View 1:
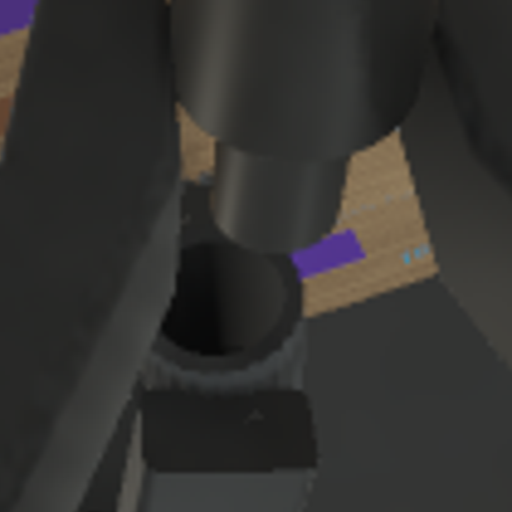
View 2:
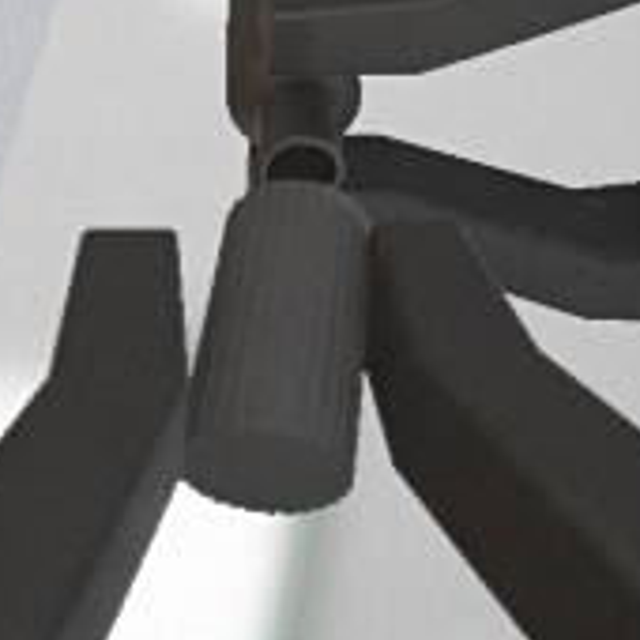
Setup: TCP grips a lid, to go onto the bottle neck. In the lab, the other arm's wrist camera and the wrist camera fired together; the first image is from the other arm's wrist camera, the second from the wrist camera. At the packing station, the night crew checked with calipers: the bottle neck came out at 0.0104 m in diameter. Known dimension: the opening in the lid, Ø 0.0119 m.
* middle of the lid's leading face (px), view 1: (216, 296)
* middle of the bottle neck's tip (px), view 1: (275, 205)
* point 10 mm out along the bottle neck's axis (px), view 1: (263, 276)
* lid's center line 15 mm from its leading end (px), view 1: (222, 362)
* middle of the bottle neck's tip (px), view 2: (301, 172)
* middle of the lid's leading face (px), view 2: (299, 232)
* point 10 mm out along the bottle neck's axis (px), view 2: (305, 228)
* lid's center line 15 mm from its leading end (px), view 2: (282, 348)
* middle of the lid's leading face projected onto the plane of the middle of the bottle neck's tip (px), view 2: (292, 148)
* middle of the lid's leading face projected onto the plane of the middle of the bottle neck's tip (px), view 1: (228, 194)
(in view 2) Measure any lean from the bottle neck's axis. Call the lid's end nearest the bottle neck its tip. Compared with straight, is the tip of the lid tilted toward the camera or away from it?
The tip is tilted 5° toward the camera.
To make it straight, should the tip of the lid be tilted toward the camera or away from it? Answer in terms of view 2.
The tip should be tilted 5° away from the camera.
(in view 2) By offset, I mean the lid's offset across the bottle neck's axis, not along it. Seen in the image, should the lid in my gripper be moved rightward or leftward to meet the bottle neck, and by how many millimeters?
Rightward, 0.8 mm
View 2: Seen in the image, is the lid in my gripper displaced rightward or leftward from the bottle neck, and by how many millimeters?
Leftward, 0.8 mm
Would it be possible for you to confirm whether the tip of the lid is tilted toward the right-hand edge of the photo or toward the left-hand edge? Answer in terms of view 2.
It is tilted toward the right-hand edge.
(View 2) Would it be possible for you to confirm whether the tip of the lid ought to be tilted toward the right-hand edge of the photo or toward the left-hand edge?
It ought to be tilted toward the left-hand edge.
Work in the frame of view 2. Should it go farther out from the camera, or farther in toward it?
Farther out from the camera, 3.8 mm.
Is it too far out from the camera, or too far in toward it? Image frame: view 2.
Too far in toward the camera, 3.8 mm.
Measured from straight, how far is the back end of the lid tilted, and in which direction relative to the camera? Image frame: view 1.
9°, away from the camera
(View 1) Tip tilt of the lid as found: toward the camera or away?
As found, the tip is tilted 9° toward the camera.
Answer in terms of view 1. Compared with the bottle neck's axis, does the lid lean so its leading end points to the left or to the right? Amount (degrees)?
left, 5°
